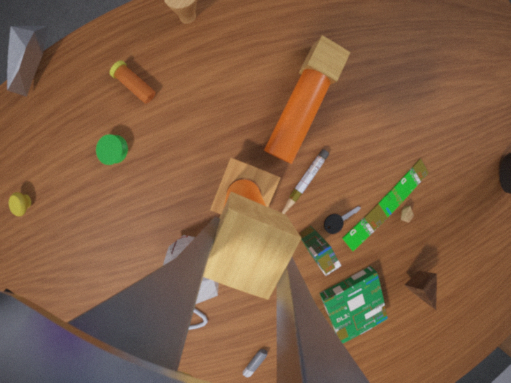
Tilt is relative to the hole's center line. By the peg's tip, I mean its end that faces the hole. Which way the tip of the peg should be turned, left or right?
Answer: It should be turned to the left.
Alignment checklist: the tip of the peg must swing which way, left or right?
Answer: left
